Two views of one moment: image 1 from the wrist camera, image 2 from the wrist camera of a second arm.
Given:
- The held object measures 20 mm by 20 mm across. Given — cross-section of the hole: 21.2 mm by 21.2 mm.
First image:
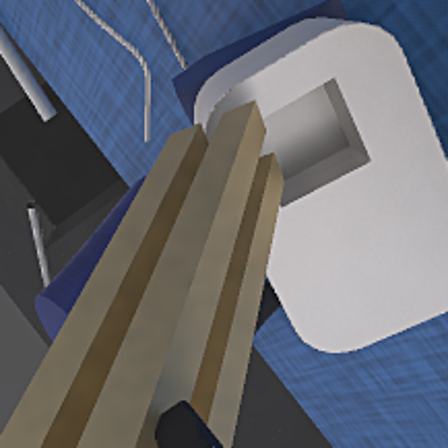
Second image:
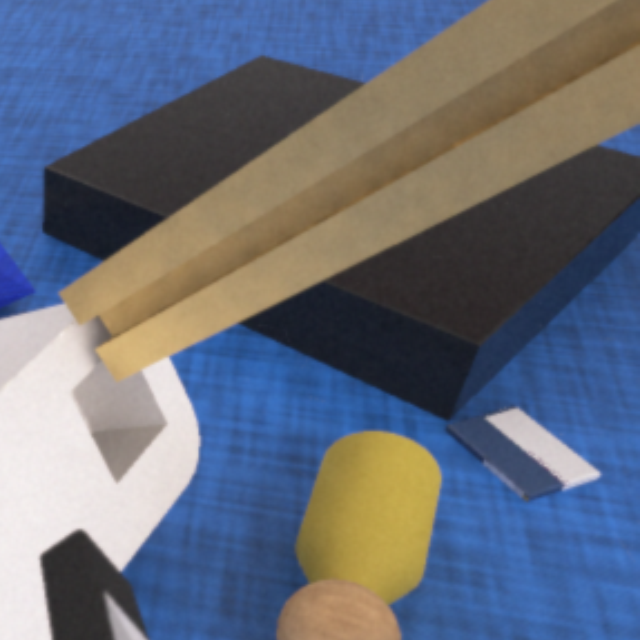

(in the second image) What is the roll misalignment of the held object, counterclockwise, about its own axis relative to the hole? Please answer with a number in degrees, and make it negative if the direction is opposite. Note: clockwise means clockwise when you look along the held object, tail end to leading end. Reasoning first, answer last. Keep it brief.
Across its leading end, its midline runs from (90, 271) to (147, 358)
Matched to the hole, that would run from (87, 274) to (149, 356)
So it's rolled about 6° clockwise
Final answer: -6
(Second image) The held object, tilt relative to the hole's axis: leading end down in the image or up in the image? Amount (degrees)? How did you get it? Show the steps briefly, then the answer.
Leading end at (118, 315)
50 mm back along its center line: (335, 187)
If it were straight, that would be at (381, 256)
The difference has a component of 73.7 px up in the image
At about 6.74 px/mm, that's 73.7 / 6.74 = 10.9 mm
Its tail end leans asin(10.9 / 50) = 13° that way, so its leading end points down in the image
Final answer: 13° down
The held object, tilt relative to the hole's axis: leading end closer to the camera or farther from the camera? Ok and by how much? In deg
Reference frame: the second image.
9° farther
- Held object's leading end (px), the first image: (226, 157)
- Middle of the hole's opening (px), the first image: (306, 145)
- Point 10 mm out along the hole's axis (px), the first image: (315, 153)
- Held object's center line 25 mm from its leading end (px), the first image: (210, 201)
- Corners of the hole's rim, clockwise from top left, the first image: (243, 129), (334, 77), (371, 161), (281, 207)
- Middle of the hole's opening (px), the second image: (121, 409)
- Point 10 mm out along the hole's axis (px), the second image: (163, 404)
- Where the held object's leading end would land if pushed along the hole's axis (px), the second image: (105, 318)
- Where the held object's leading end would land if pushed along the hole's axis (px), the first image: (225, 155)
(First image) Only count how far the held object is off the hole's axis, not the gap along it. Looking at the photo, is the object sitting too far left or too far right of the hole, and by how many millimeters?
Too far left, 17.9 mm
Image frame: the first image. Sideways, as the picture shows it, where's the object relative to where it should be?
Too far left
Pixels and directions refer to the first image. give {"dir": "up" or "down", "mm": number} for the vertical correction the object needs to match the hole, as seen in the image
{"dir": "up", "mm": 2.8}
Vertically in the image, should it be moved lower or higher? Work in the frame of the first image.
Higher
